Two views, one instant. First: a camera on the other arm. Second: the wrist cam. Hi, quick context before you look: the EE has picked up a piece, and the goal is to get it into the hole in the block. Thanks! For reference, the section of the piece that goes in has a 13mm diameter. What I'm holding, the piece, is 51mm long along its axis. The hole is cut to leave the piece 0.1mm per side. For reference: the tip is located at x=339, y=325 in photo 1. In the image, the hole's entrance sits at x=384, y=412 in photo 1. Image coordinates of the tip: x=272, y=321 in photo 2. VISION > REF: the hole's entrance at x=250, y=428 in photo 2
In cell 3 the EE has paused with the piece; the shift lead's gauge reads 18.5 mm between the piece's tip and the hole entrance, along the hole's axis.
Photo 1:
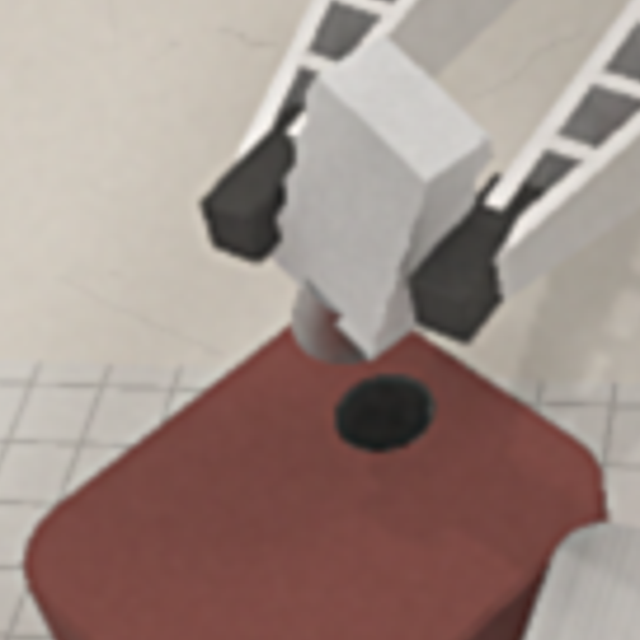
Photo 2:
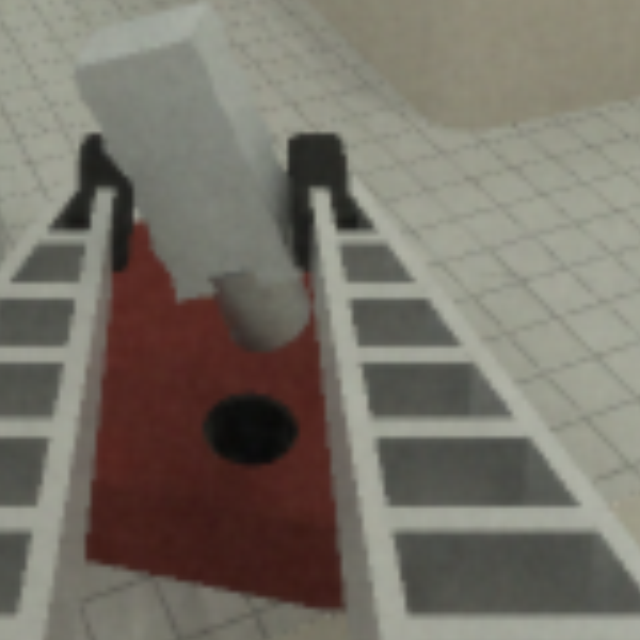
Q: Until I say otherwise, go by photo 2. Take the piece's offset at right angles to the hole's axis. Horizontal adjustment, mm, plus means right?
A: -3.1 mm
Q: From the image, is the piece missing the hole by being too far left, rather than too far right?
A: No
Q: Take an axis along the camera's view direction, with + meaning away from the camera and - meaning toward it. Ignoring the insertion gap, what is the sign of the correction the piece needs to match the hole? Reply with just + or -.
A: -
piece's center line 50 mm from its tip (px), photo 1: x=402, y=112
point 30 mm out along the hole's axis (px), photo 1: x=349, y=268
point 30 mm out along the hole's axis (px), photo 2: x=252, y=261
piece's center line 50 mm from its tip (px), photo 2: x=144, y=41
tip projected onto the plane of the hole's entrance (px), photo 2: x=270, y=421
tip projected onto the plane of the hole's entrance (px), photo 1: x=361, y=411
